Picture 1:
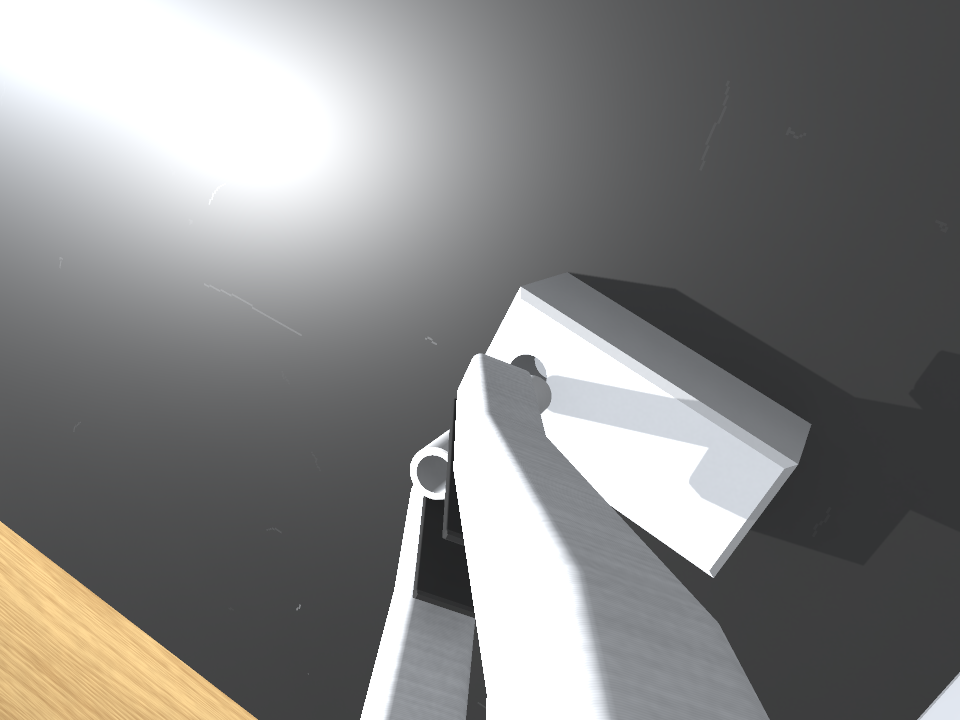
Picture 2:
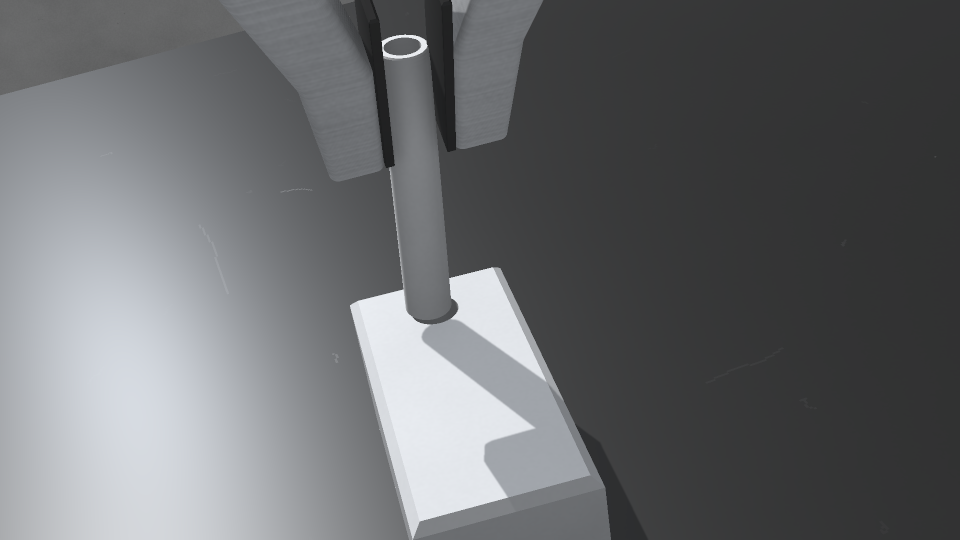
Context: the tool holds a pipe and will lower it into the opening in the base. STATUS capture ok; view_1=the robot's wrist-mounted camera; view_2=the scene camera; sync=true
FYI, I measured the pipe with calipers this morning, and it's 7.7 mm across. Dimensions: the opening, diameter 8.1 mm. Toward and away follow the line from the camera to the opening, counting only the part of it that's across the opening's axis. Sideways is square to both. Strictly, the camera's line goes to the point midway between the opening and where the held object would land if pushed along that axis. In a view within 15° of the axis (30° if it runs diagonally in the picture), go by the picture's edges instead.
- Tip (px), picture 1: (532,394)
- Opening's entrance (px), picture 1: (527,374)
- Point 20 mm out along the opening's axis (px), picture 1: (483,399)
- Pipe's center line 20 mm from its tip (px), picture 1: (498,421)
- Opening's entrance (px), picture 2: (435,310)
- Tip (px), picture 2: (428,305)
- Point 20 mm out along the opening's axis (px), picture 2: (415,210)
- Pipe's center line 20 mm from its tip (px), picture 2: (418,206)
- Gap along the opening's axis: 4 mm
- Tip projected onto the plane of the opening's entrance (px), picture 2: (432,323)
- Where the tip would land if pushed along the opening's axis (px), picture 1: (539,390)
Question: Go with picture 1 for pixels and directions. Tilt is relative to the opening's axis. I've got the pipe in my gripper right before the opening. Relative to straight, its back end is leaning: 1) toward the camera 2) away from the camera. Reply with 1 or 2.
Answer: 1
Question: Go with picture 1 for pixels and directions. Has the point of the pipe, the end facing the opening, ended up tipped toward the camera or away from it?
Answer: Away from it
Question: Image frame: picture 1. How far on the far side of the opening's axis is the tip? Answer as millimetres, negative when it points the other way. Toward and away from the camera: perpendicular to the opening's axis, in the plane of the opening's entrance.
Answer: -1
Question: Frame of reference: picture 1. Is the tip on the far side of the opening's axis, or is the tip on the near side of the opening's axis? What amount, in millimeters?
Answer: Near side, 1 mm
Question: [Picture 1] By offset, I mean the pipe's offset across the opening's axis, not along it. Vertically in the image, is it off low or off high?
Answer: Low
